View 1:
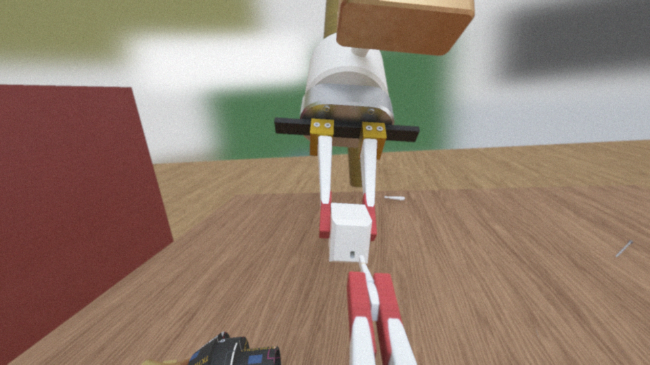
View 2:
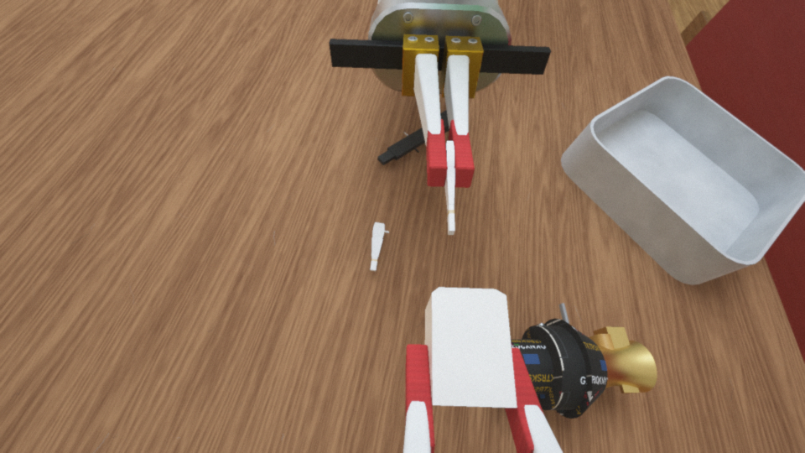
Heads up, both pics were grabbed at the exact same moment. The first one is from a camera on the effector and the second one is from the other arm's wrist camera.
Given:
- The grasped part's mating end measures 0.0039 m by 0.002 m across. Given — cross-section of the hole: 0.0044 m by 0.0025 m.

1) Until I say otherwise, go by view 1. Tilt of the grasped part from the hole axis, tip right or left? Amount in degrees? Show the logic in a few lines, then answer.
Tip at (361, 259)
30 mm back along its center line: (371, 301)
If it were straight, that would be at (371, 301)
The difference has a component of 0.0 px right
At about 2.87 px/mm, that's 0.0 / 2.87 = 0.0 mm
Its back end leans asin(0.0 / 30) = 0° that way
Answer: 0 deg

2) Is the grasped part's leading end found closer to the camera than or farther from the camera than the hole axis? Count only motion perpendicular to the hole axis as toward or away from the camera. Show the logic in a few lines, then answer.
View 1: tip at (361, 259), hole at (352, 254)
View 2: tip at (451, 232), hole at (453, 300)
Let g be the gap along the axis, d the offset away from view 1's camera, and s the offset to the right in view 1
s ≈ 3.7 mm
In view 1 it looks 2.6 mm out along the axis: 0.47 g + 0.88 d - 0.02 s = 2.6
In view 2 it looks 22.3 mm out along the axis: 0.98 g - 0.2 d + 0.09 s = 22.3
Solving: g = 20.8 mm, d = -8.1 mm
Answer: closer

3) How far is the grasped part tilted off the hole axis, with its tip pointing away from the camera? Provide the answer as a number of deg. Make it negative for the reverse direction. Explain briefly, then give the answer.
If it were straight, the grasped part would be seen about 29° from end-on
It's seen about 29° from end-on
Its back end leans 29 - 29 = 0°
Answer: 0
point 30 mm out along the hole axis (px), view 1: (358, 287)
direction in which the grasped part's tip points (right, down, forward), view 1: [0.00, -0.22, 0.98]
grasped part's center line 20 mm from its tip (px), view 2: (449, 181)
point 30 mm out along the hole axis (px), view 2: (450, 219)
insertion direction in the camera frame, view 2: [-0.03, 0.91, -0.42]
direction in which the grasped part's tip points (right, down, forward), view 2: [-0.03, 0.91, -0.42]
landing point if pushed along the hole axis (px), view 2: (453, 294)
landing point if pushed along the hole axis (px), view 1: (356, 239)

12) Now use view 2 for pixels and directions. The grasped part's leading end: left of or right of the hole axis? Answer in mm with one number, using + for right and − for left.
0.1

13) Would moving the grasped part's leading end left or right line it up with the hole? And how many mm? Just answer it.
0.1 mm left
